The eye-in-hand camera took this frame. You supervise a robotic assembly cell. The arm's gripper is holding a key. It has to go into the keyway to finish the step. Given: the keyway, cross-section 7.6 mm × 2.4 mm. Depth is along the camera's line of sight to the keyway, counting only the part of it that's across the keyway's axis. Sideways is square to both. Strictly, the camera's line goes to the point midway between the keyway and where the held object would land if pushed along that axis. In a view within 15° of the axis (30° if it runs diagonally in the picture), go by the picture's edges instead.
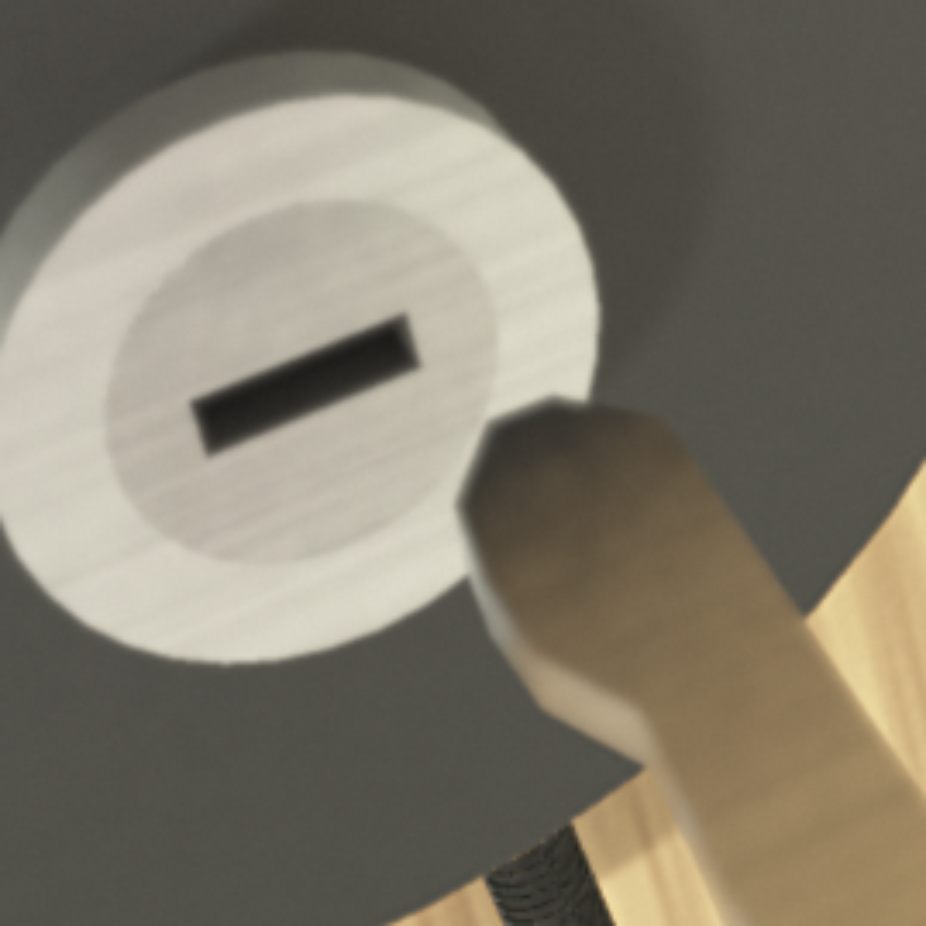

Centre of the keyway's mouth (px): (307, 383)
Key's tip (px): (524, 432)
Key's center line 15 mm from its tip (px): (720, 748)
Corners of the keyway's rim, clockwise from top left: (187, 399), (406, 309), (422, 367), (206, 458)
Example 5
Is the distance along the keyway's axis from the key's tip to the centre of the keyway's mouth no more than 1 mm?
No
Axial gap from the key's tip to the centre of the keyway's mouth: 9.5 mm
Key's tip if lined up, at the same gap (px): (392, 518)
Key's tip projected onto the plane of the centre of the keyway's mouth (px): (430, 305)
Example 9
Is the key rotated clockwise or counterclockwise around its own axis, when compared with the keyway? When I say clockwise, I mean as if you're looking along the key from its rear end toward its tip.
Clockwise
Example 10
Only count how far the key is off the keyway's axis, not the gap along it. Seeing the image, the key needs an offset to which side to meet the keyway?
The left
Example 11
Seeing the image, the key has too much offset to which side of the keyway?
The right
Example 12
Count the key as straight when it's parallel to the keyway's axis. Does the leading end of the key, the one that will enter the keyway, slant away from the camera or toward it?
toward
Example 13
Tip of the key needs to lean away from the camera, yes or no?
Yes
